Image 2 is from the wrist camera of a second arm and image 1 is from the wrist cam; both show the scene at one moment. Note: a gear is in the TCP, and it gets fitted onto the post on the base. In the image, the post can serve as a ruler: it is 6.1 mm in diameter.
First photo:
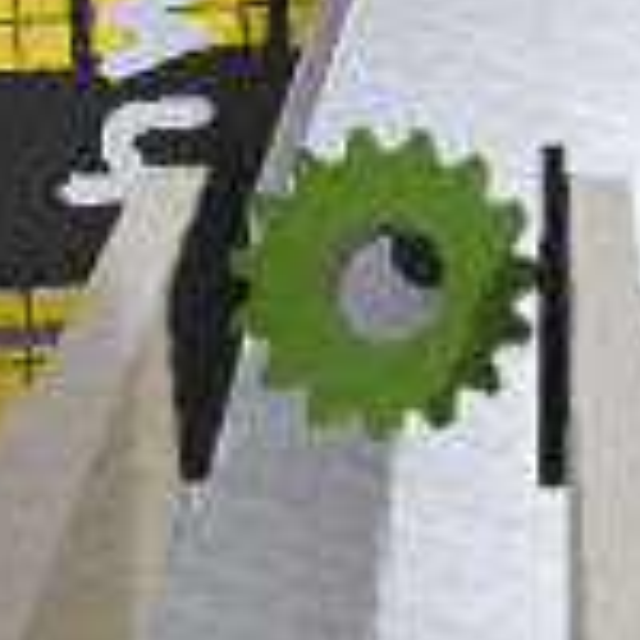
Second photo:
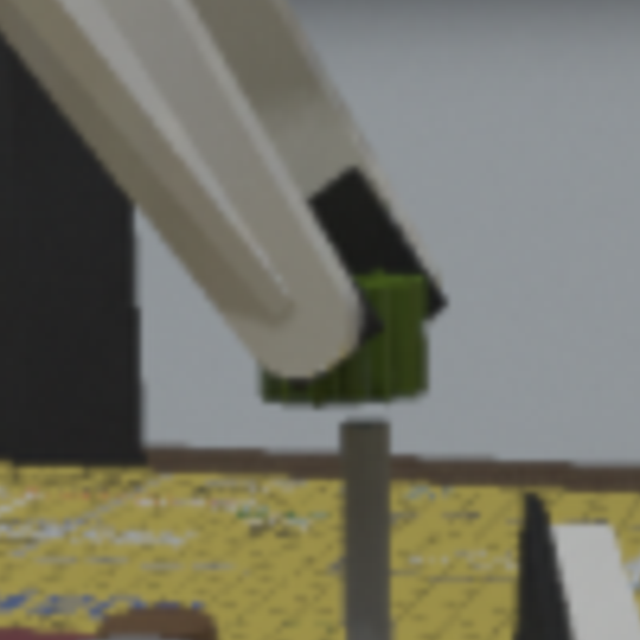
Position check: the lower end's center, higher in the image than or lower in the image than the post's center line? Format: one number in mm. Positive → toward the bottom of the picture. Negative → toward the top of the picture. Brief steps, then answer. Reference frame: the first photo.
Lower end at [396, 292], post at [430, 248]
Gap along the axis ≈ 3.1 mm
Pushed straight on, it lands at [399, 295]
Its miss has a component of 46.9 px toward the bottom of the picture
Scale that way ≈ 13.1 px/mm
Offset = 46.9 / 13.1 = 3.6 mm
So: 3.6

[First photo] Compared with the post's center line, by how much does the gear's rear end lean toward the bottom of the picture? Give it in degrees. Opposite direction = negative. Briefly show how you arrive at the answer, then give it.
Lower end at [396, 292]
10 mm back along its center line: [388, 284]
If it were straight, that would be at [387, 281]
The difference has a component of 2.5 px toward the bottom of the picture
At about 14.44 px/mm, that's 2.5 / 14.44 = 0.2 mm
Its rear end leans asin(0.2 / 10) = 1° that way, so its lower end points toward the top of the picture
So: 1
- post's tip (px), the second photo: [364, 423]
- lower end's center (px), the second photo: [344, 393]
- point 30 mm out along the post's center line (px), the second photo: [360, 176]
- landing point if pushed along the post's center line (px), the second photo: [344, 418]
